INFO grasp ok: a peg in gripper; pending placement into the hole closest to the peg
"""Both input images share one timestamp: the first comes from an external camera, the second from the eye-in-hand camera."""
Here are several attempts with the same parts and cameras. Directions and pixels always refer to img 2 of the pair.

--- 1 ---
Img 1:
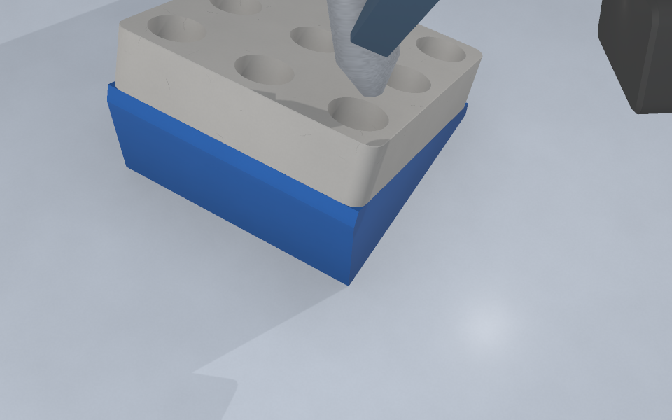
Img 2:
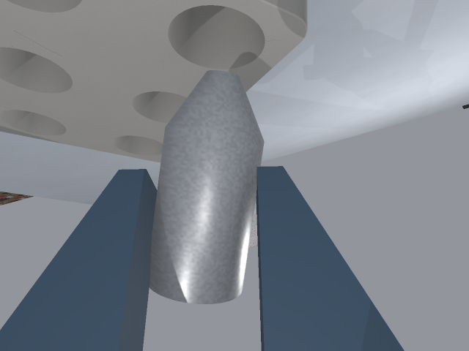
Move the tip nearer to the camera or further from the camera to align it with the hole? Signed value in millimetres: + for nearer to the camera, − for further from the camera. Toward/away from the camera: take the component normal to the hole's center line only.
-3.0
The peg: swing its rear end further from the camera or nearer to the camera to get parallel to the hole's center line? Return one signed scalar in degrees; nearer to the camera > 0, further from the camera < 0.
21.4
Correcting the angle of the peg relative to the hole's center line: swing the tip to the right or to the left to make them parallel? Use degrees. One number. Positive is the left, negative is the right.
3.4
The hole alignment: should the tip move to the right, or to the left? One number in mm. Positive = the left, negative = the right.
2.2
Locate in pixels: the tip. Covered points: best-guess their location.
(223, 74)

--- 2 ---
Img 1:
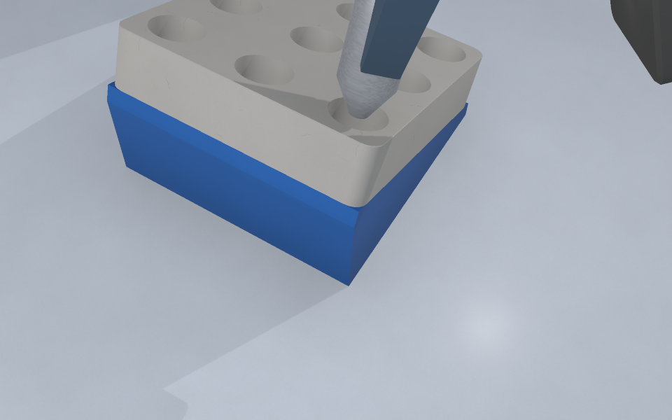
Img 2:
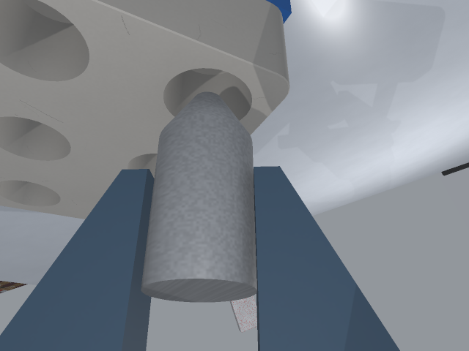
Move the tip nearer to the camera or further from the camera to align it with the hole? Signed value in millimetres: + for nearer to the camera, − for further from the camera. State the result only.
0.0
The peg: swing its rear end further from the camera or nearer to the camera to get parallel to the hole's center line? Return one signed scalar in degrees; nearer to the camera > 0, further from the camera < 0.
0.0
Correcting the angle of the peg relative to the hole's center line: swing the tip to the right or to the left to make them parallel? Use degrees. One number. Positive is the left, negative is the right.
0.0
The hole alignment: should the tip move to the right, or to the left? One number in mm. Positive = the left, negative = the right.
0.0
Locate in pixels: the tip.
(208, 101)

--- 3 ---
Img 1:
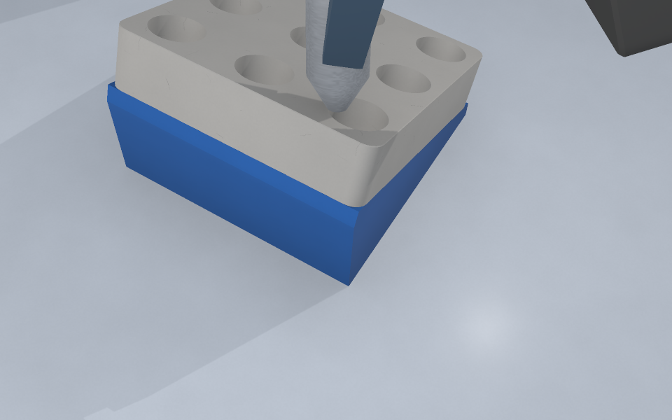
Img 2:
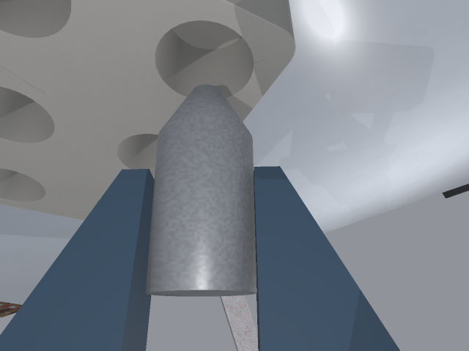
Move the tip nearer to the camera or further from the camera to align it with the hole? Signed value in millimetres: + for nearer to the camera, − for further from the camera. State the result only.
8.4
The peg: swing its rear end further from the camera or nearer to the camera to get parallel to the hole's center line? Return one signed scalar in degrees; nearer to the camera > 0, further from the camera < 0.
11.7
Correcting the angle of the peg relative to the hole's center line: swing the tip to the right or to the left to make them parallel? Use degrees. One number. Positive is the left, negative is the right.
-1.7
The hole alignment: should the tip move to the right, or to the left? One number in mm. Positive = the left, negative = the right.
1.0
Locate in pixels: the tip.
(207, 93)

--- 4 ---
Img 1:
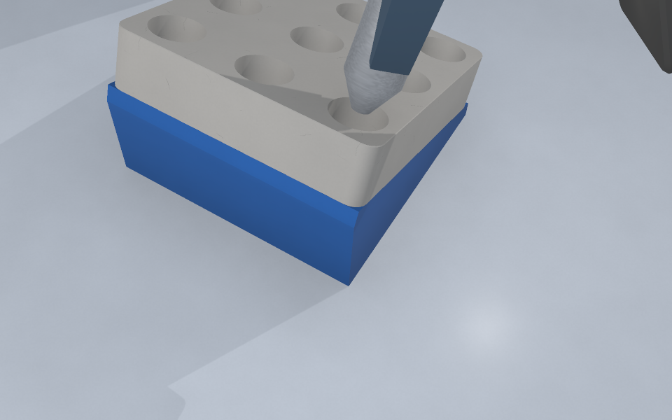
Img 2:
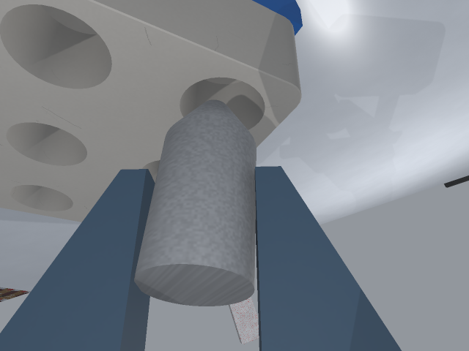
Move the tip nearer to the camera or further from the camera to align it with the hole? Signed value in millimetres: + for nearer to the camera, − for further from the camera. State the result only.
-0.6
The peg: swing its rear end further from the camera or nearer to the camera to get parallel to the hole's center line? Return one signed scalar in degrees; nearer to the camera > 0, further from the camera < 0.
-5.7
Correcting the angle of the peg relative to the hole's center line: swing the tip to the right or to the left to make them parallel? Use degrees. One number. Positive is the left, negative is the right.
2.5
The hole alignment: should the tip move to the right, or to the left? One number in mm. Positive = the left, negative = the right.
-2.1
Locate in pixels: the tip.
(214, 110)

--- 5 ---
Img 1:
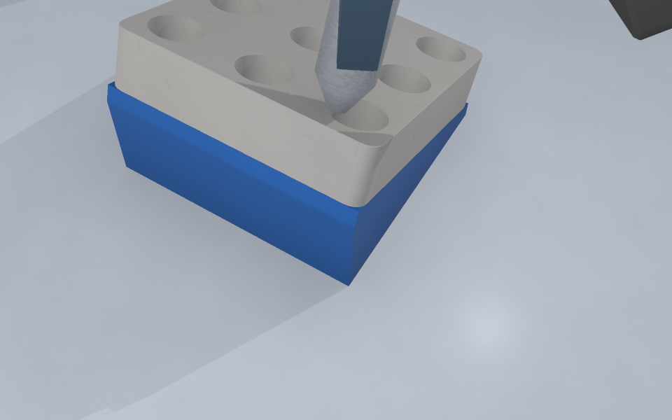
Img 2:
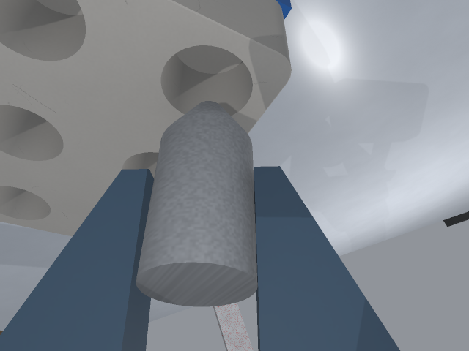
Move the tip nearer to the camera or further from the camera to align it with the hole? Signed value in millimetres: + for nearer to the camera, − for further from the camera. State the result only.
8.3
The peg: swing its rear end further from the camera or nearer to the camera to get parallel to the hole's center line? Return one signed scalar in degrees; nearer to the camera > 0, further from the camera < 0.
0.0
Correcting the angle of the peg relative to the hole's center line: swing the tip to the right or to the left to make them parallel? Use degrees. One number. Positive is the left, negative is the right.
0.0
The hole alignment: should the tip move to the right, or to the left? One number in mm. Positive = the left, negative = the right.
1.1
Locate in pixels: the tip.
(209, 111)

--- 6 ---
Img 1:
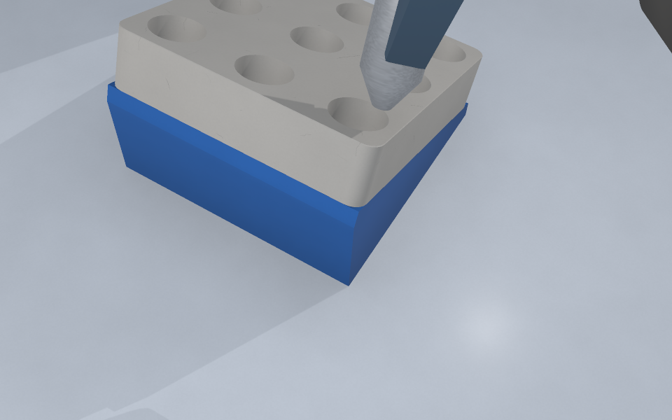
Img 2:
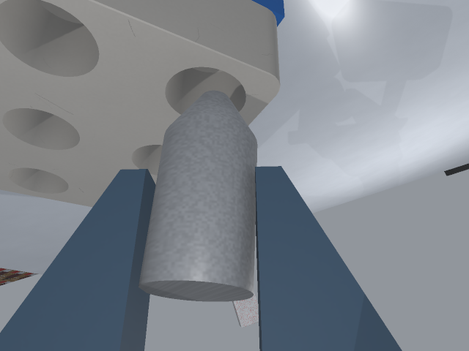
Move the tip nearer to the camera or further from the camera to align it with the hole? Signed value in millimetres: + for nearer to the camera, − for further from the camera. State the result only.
-7.7
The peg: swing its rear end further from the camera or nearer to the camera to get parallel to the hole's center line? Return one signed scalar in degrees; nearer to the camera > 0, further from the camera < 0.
1.0
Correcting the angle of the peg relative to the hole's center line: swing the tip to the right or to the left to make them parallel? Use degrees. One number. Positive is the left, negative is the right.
1.8
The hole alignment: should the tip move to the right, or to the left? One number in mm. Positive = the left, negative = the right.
2.7
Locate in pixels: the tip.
(215, 100)
